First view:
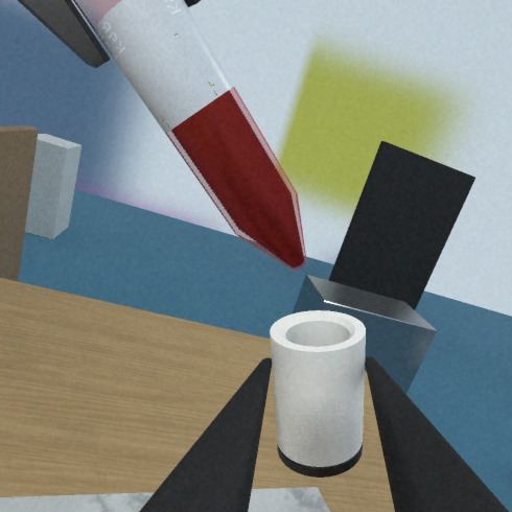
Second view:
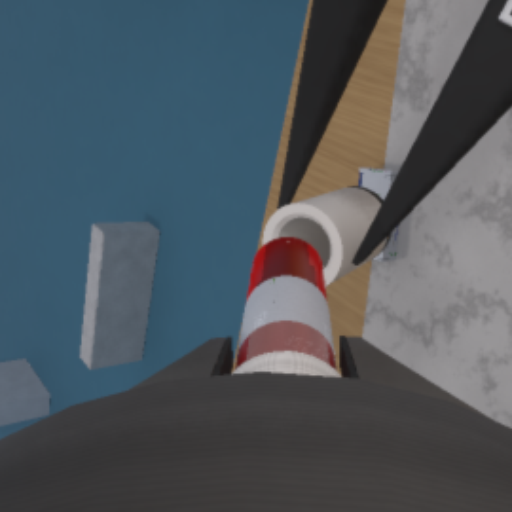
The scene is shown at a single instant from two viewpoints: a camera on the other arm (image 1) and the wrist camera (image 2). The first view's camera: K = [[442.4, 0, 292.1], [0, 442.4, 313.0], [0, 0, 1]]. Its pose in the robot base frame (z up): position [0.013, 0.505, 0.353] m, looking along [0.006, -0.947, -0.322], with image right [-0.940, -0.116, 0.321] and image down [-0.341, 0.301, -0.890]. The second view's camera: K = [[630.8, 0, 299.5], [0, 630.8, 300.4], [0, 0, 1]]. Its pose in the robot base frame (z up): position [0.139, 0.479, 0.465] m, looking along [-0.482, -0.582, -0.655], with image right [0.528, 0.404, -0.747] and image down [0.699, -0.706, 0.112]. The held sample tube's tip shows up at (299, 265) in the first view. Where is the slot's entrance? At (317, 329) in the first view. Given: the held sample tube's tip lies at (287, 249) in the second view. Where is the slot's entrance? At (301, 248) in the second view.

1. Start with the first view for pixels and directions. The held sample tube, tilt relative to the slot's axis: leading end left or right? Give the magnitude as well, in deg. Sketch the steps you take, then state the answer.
Leading end at (299, 265)
50 mm back along its center line: (210, 126)
If it were straight, that would be at (293, 98)
The difference has a component of 82.9 px left
At about 3.49 px/mm, that's 82.9 / 3.49 = 23.8 mm
Its rear end leans asin(23.8 / 50) = 28° that way, so its leading end points right
Answer: Right, 28°
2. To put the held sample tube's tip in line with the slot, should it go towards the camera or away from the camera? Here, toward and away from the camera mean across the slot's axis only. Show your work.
The first view: leading end at (299, 265), slot at (317, 329)
The second view: leading end at (287, 249), slot at (301, 248)
Let g be the gap along the axis, d the offset away from the first view's camera, and s the offset to the right in the first view
s ≈ -5.9 mm
In the first view it looks 21.3 mm out along the axis: 0.9 g + 0.43 d + 0.01 s = 21.3
In the second view it looks -1.5 mm across the axis (down is positive): 0.6 d - 0.8 s = -1.5
Solving: g = 28.7 mm, d = -10.4 mm
Answer: Away
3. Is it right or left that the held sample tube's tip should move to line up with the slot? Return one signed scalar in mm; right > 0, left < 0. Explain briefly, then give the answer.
Leading end at (299, 265), slot at (317, 329)
Gap along the axis ≈ 28.5 mm
Pushed straight in, it lands at (301, 341)
Its miss has a component of 16.0 px left
Scale that way ≈ 2.72 px/mm
Offset = 16.0 / 2.72 = 5.9 mm
Answer: +5.9
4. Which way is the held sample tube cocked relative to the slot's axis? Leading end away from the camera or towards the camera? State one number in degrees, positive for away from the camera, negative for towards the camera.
+8
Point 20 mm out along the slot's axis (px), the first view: (316, 279)
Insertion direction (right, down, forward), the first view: [0.04, 0.92, 0.40]
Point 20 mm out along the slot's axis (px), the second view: (276, 259)
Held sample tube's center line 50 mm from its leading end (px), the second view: (286, 308)
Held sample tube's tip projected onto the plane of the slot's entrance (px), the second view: (323, 234)
